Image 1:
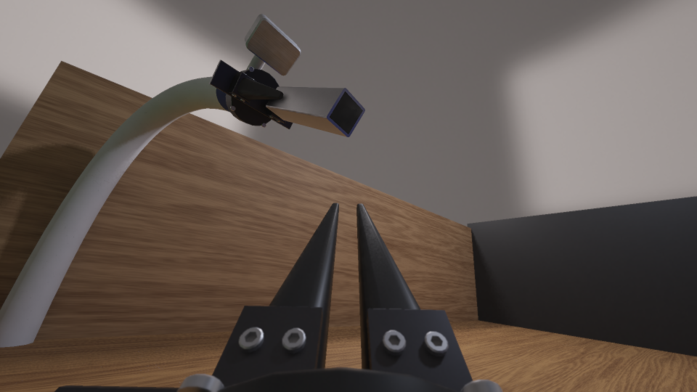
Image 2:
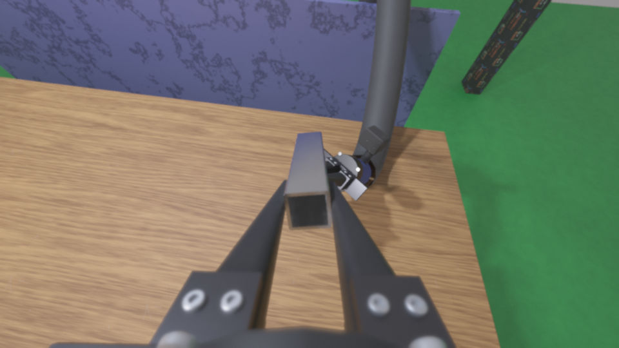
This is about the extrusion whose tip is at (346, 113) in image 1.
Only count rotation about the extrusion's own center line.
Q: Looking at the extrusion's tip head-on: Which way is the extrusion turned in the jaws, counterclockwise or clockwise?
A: clockwise

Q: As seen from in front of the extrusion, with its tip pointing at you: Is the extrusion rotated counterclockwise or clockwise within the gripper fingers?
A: clockwise

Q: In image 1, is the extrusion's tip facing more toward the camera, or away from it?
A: toward

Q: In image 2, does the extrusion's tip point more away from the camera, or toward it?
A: away
